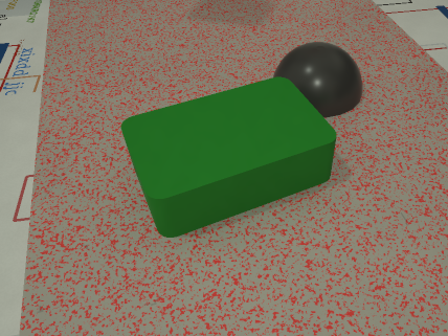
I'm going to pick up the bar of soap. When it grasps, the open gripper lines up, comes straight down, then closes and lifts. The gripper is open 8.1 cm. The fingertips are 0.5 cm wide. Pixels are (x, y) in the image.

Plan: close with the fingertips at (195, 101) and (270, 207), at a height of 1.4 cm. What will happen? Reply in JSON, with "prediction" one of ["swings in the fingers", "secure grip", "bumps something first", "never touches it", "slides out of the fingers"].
{"prediction": "secure grip"}
